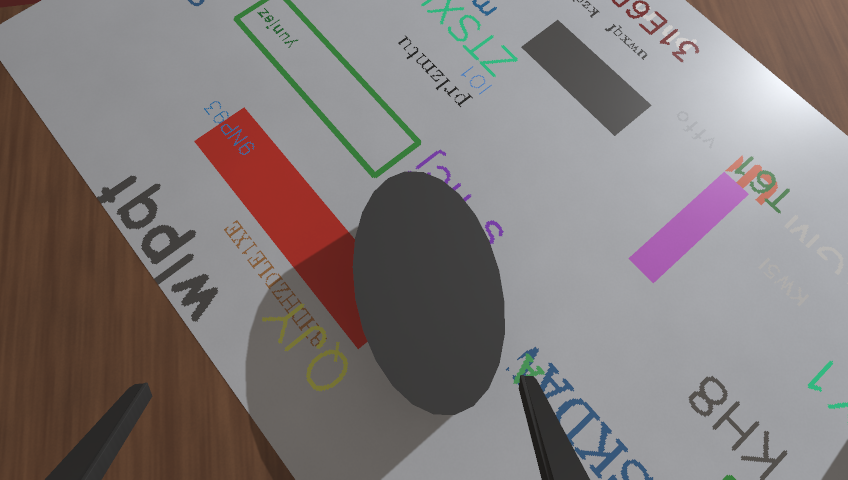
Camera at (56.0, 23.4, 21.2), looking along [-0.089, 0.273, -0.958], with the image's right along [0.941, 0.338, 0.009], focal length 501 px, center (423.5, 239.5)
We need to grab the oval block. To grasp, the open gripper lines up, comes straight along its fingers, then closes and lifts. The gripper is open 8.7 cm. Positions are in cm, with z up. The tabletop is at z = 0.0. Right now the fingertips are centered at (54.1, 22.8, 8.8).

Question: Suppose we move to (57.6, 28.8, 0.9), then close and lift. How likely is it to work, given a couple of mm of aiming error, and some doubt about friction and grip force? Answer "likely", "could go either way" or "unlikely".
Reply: unlikely

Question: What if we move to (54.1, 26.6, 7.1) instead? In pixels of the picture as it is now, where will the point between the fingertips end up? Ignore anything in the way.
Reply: (395, 259)

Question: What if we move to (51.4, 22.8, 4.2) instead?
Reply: (282, 357)
